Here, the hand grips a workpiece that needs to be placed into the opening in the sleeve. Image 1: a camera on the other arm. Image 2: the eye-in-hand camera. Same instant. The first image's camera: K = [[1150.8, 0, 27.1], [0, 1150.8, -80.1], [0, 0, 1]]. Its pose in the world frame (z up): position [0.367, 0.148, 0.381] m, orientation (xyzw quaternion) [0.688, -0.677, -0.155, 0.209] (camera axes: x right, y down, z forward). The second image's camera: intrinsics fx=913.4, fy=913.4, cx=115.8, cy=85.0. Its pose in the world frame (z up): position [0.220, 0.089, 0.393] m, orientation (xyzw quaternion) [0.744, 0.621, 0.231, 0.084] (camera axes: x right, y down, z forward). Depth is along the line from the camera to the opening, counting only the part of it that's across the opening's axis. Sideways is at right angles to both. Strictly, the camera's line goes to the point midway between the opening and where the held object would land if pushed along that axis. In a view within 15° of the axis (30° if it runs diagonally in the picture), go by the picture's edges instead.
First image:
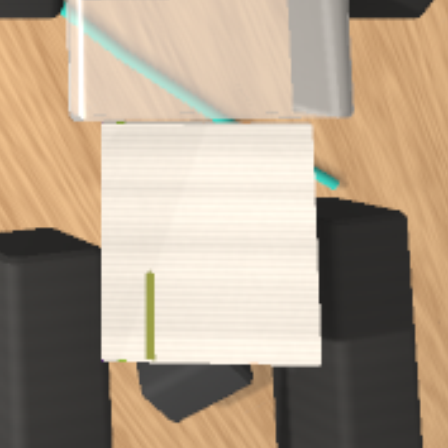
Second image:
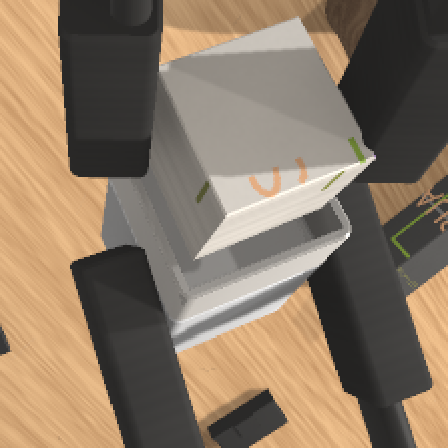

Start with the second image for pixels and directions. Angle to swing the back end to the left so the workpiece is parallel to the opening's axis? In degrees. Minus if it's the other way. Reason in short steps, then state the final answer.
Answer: Leading end at (226, 169)
20 mm back along its center line: (261, 116)
If it were straight, that would be at (253, 109)
The difference has a component of 9.7 px to the right
At about 8.41 px/mm, that's 9.7 / 8.41 = 1.2 mm
Its back end leans asin(1.2 / 20) = 3° that way, so its leading end points to the left
=> 3
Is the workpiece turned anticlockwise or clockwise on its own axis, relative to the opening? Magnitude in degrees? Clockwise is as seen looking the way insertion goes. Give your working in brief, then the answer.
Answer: Across its leading end, its midline runs from (197, 107) to (258, 234)
Matched to the opening, that would run from (198, 107) to (257, 234)
So it's rolled about 1° anticlockwise
=> Anticlockwise, 1°
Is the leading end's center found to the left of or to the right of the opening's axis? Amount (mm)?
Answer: Left, 1.3 mm
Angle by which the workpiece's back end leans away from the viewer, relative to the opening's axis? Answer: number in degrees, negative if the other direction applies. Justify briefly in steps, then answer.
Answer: If it were straight, the workpiece would be seen about 23° from end-on
It's seen about 22° from end-on
Its back end leans 23 - 22 = 1° toward the viewer, so its leading end points away from the viewer
=> -1
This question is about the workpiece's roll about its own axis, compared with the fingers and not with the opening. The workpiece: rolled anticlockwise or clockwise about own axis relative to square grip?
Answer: Anticlockwise
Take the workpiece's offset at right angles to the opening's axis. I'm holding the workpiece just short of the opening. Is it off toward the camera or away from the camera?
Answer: It's off away from the camera.
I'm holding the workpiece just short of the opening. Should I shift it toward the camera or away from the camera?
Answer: I should shift it toward the camera.
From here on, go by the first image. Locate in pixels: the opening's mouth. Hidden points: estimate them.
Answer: (198, 116)
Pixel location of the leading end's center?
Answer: (197, 124)
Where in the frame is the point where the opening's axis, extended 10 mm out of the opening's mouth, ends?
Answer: (202, 216)
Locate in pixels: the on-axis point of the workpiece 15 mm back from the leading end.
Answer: (200, 275)
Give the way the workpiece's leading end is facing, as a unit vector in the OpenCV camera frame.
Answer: [0.01, -0.98, 0.20]
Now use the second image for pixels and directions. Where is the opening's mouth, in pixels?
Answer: (231, 182)
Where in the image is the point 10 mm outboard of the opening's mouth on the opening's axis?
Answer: (243, 155)
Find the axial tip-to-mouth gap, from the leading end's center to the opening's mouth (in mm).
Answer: 0.9 mm
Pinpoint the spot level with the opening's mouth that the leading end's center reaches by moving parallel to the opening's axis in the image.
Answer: (225, 171)
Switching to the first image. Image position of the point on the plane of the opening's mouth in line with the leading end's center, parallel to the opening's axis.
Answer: (197, 115)
